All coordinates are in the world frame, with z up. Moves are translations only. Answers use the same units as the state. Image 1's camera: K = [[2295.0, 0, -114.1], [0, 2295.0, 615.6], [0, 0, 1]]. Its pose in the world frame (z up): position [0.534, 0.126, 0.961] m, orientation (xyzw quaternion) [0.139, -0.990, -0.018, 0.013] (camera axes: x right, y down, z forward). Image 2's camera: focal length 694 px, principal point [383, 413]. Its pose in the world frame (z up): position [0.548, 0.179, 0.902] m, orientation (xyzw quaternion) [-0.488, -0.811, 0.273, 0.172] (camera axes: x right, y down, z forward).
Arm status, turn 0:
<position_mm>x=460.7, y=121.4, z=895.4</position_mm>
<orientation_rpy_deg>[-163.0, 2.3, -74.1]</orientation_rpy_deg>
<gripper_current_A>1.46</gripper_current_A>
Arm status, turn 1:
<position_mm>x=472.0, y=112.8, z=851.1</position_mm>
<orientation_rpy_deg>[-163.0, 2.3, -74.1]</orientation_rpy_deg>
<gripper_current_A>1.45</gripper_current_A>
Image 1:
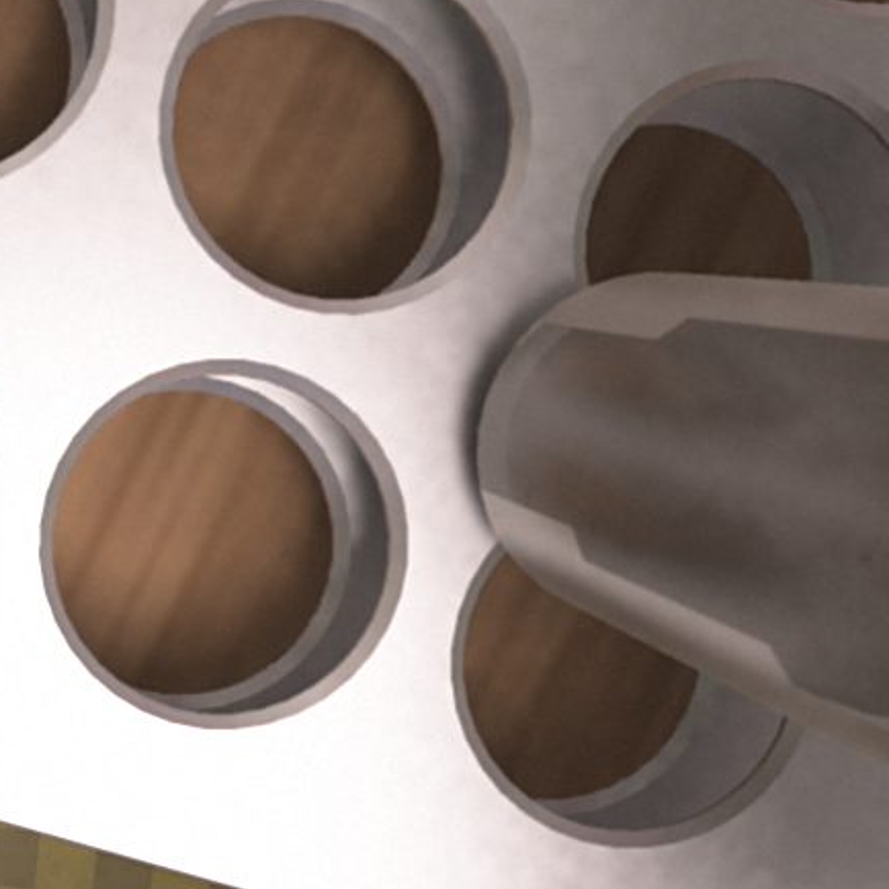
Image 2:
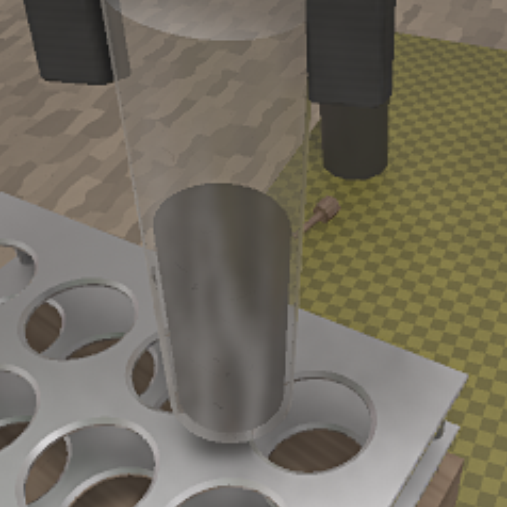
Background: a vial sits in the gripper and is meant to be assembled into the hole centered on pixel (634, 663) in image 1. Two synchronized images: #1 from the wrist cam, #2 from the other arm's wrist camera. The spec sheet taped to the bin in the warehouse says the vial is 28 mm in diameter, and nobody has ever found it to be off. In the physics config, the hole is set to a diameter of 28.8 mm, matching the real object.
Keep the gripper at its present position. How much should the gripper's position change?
x=0.0, y=0.0, z=0.0
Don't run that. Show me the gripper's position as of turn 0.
x=460.7, y=121.4, z=895.4
